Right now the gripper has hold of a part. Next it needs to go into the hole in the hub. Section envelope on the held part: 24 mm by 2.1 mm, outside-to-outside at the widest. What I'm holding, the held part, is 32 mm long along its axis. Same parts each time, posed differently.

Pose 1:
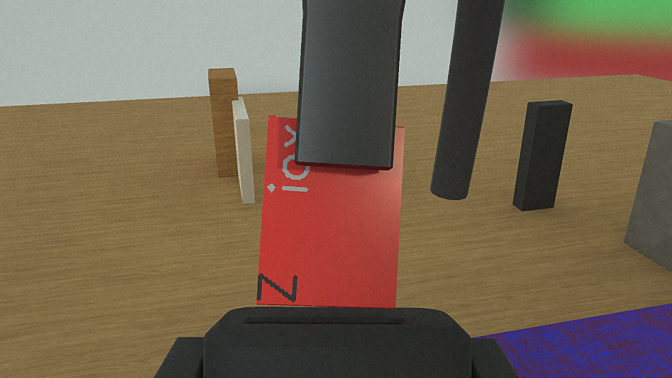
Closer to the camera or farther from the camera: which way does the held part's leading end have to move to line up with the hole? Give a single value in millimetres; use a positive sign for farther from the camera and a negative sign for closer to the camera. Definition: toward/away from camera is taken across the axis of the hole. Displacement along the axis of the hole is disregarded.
-2.5
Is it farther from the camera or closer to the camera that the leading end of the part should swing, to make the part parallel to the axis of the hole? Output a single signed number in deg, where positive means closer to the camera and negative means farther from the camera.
0
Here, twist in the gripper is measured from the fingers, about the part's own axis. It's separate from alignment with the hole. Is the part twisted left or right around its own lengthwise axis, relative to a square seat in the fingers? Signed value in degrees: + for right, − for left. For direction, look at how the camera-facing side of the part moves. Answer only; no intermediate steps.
8
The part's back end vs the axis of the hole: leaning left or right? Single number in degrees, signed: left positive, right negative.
-3
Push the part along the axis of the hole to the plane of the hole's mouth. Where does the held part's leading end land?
[326, 317]
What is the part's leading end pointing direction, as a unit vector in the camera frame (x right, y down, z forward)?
[-0.06, 1.00, -0.05]

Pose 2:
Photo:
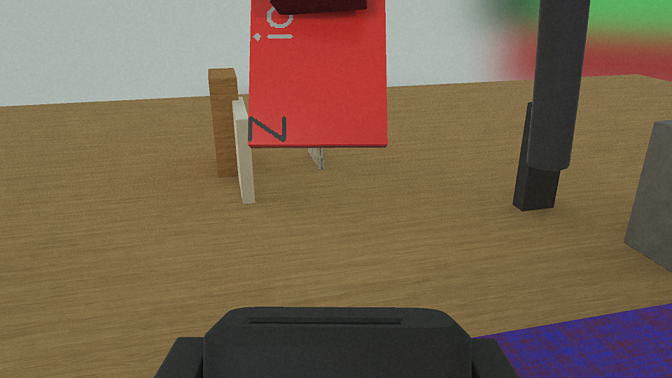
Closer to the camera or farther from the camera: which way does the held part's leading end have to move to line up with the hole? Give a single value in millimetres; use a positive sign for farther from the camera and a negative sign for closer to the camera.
-1.7
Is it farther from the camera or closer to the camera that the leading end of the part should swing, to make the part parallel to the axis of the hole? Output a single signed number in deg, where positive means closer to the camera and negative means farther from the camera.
-5
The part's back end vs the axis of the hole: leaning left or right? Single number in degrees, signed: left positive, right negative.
0
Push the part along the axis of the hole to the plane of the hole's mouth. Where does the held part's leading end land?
[315, 318]
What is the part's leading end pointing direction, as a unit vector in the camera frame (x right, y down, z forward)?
[0.00, 0.99, -0.14]
